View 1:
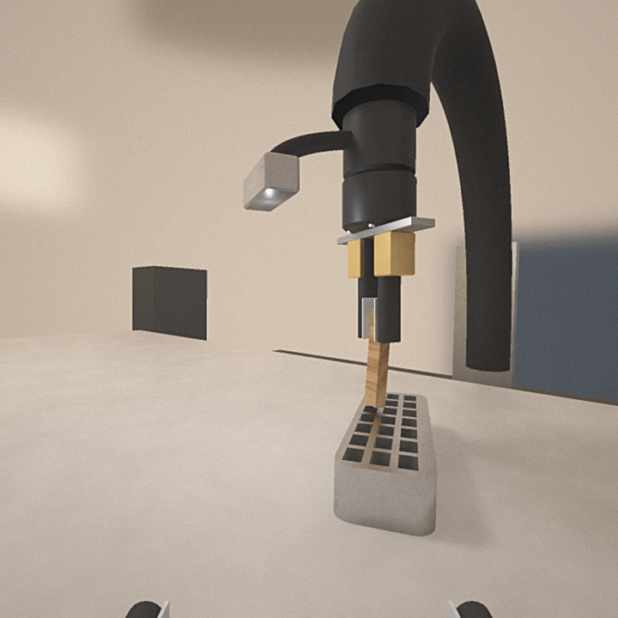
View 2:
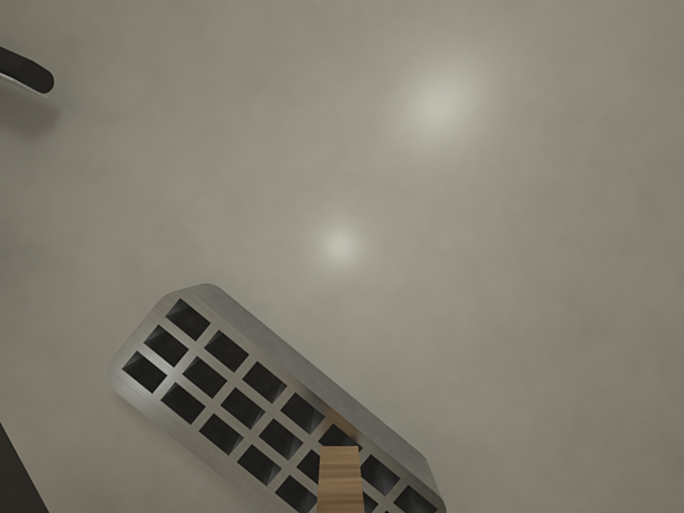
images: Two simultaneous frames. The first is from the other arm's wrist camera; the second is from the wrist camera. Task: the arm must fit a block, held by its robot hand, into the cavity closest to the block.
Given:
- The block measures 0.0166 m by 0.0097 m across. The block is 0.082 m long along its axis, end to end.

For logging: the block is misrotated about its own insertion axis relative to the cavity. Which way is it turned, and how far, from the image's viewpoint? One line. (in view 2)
counterclockwise 40 degrees

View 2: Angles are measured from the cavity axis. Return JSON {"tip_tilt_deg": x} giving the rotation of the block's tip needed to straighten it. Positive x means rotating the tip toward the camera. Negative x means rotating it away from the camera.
{"tip_tilt_deg": -4}

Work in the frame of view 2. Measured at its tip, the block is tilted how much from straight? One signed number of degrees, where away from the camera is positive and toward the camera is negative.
-4°

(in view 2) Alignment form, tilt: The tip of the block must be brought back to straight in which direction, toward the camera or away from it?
The tip must be brought back 4° away from the camera.

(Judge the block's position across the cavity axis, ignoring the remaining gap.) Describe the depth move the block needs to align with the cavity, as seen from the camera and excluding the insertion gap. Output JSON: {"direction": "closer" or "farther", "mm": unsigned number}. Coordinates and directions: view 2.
{"direction": "closer", "mm": 3.2}
